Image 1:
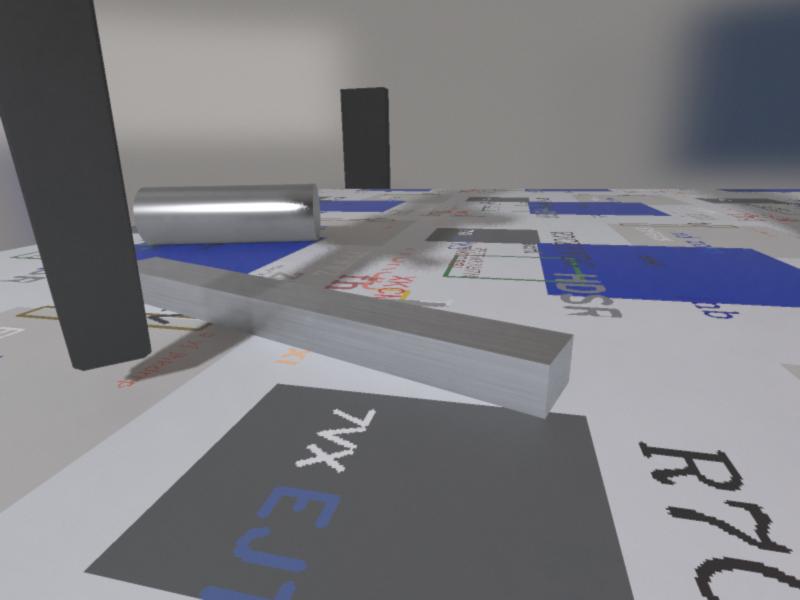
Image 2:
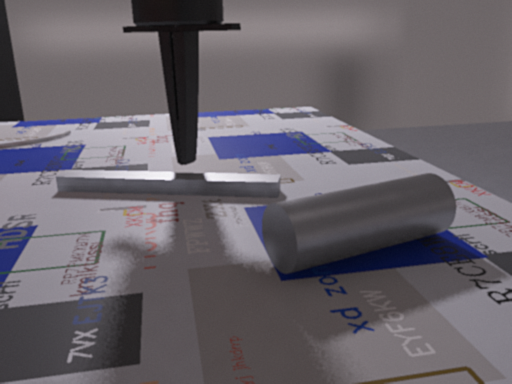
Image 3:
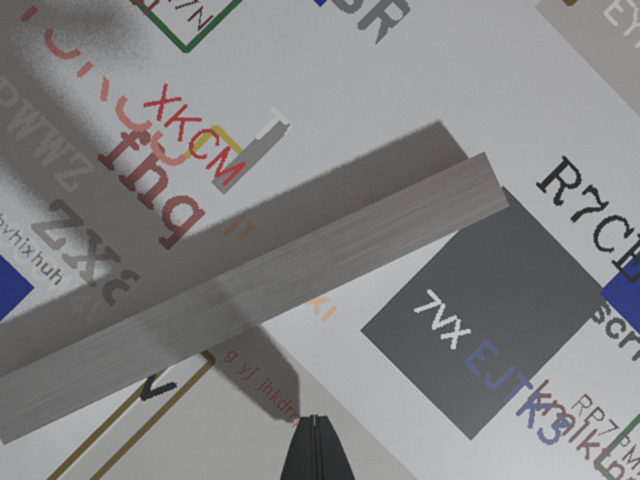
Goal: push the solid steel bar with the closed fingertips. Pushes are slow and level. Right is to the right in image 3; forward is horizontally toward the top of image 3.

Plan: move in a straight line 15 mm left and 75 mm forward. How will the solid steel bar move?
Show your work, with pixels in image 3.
The push goes from (314, 437) to (273, 233).
In image 3, it goes mostly up.
The center of mass is at (251, 293).
The push's line passes right of the center of mass.
Pushing up, right of the center of mass, turns it counterclockwise.
Answer: It slides, and turns counterclockwise by about 20° (seen from above).
